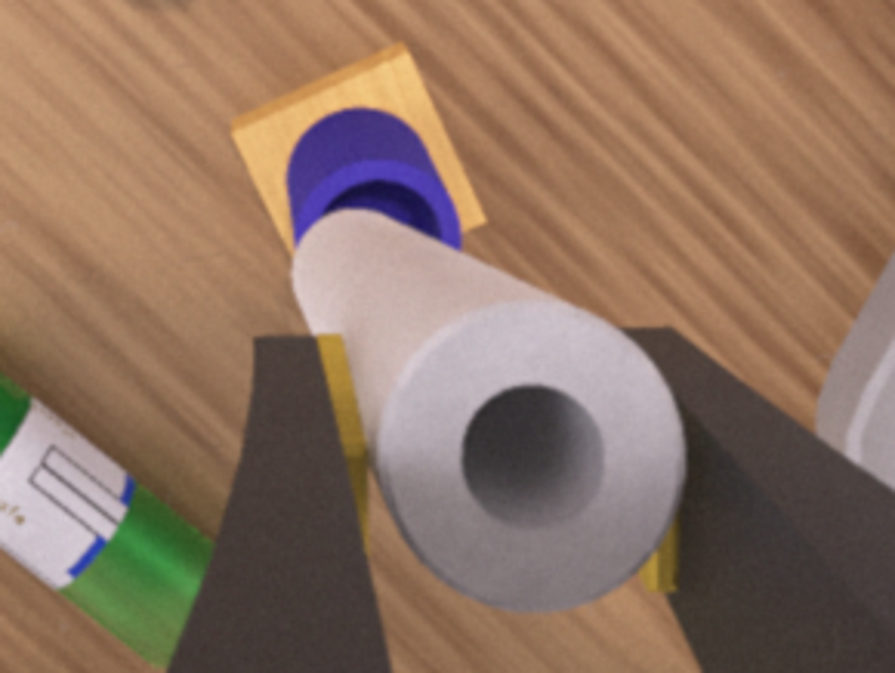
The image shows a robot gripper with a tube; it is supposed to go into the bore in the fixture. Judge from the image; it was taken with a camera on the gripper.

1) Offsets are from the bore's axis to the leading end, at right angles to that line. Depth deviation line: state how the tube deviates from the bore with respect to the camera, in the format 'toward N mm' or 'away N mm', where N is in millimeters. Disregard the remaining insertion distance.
toward 4.6 mm
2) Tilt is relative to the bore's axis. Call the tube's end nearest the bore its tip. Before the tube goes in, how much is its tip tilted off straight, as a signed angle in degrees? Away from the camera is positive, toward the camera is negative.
+16°
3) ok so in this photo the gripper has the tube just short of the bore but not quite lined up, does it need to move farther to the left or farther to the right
farther to the right
